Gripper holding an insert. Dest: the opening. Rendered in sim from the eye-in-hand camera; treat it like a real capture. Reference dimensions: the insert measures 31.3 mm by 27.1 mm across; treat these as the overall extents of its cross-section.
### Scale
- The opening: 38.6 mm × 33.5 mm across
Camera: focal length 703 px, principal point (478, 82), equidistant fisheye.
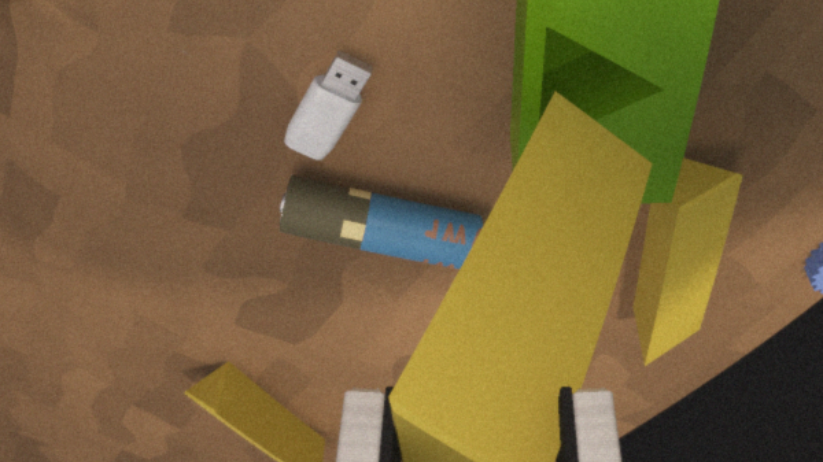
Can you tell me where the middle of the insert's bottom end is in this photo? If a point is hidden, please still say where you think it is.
(585, 145)

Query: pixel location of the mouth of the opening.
(583, 89)

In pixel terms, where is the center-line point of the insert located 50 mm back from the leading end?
(525, 285)

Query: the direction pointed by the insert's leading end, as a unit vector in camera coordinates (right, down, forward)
[0.36, -0.52, 0.77]

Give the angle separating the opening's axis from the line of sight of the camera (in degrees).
37°

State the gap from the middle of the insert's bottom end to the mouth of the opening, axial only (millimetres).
10.6 mm

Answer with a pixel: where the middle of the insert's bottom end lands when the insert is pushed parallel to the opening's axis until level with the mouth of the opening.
(580, 119)

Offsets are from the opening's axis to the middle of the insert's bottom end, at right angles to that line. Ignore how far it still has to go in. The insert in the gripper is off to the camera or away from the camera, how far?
Away from the camera, 9.9 mm.

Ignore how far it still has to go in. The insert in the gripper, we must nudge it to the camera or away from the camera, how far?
To the camera, 9.9 mm.

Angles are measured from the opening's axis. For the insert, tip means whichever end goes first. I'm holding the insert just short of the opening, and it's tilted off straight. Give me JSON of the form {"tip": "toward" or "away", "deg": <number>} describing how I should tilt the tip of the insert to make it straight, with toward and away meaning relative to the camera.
{"tip": "toward", "deg": 7}

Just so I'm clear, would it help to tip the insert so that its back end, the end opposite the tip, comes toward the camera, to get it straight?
No

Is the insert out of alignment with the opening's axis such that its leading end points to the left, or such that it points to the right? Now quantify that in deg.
Right, 21°

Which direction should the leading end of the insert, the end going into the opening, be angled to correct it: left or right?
left
